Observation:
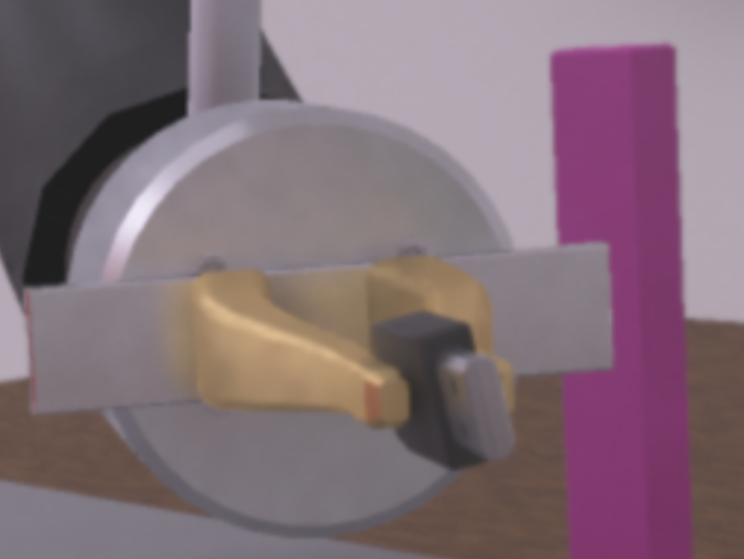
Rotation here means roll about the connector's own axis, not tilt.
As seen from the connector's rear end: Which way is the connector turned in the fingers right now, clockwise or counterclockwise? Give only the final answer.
clockwise
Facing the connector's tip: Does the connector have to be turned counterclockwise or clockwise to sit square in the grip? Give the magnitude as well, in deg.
clockwise, 11 degrees
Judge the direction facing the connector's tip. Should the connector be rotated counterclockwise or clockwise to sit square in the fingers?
clockwise
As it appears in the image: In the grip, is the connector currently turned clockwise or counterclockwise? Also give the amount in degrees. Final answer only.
counterclockwise, 11 degrees
